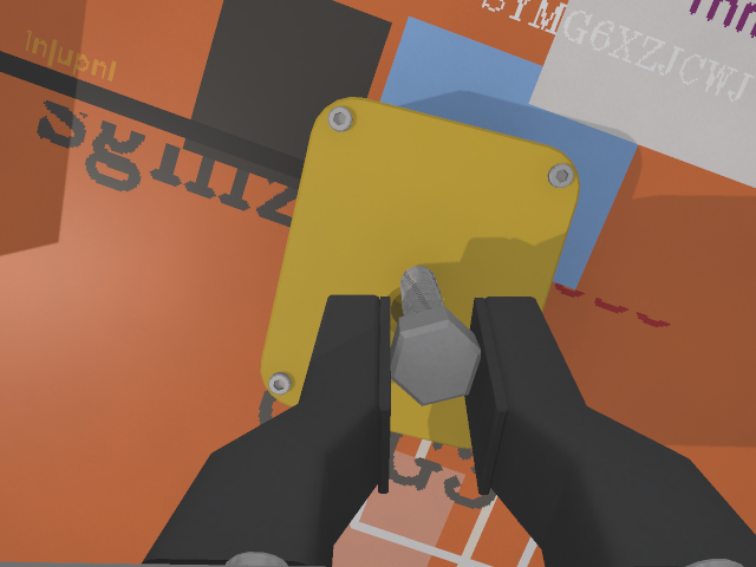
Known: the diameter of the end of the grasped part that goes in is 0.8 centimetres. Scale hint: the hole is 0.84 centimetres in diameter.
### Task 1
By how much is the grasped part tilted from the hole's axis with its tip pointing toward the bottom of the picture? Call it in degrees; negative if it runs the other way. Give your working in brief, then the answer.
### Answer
Tip at (418, 282)
30 mm back along its center line: (428, 334)
If it were straight, that would be at (426, 316)
The difference has a component of 18.9 px toward the bottom of the picture
At about 5.84 px/mm, that's 18.9 / 5.84 = 3.2 mm
Its back end leans asin(3.2 / 30) = 6° that way, so its tip points toward the top of the picture
So: -6

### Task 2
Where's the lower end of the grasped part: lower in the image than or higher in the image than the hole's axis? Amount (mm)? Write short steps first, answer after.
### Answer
Tip at (418, 282), hole at (409, 311)
Gap along the axis ≈ 0.5 mm
Pushed straight in, it lands at (418, 282)
Its miss has a component of 29.7 px toward the top of the picture
Scale that way ≈ 4.42 px/mm
Offset = 29.7 / 4.42 = 6.7 mm
So: 6.7 mm higher

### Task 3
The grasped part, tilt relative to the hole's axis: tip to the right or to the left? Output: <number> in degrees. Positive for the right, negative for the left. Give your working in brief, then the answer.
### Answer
Tip at (418, 282)
30 mm back along its center line: (428, 334)
If it were straight, that would be at (426, 316)
The difference has a component of 2.7 px to the right
At about 6.04 px/mm, that's 2.7 / 6.04 = 0.4 mm
Its back end leans asin(0.4 / 30) = 1° that way, so its tip points to the left
So: -1

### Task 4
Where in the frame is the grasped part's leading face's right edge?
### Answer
(435, 282)

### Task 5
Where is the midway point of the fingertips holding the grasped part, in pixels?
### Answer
(428, 340)

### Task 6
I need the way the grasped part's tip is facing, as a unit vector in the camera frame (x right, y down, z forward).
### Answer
[0.01, -0.29, 0.96]

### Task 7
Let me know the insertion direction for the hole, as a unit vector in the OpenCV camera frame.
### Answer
[0.03, -0.19, 0.98]

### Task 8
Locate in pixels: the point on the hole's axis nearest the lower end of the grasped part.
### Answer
(409, 312)

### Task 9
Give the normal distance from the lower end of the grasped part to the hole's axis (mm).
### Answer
6.9
